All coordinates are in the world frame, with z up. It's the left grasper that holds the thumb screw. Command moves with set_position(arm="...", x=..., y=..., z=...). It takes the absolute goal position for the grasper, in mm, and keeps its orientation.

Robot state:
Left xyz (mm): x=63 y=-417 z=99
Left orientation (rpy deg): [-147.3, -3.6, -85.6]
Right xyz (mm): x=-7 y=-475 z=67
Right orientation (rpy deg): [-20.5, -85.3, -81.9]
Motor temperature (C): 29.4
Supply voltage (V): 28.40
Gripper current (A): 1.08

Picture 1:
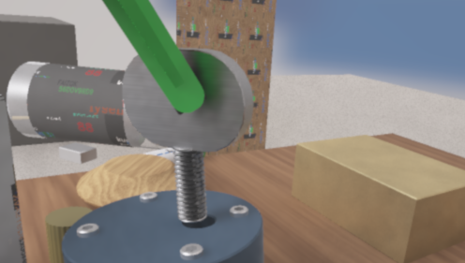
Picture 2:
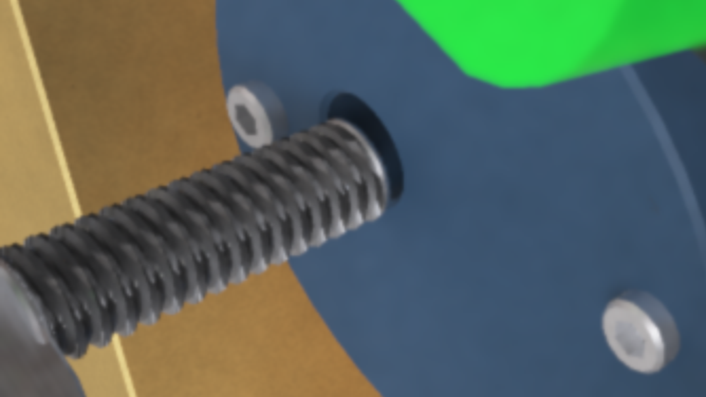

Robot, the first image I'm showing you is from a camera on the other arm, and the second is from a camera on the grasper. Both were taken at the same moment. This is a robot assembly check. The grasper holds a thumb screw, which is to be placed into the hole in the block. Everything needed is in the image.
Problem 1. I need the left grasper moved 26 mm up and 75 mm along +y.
set_position(arm="left", x=63, y=-342, z=125)
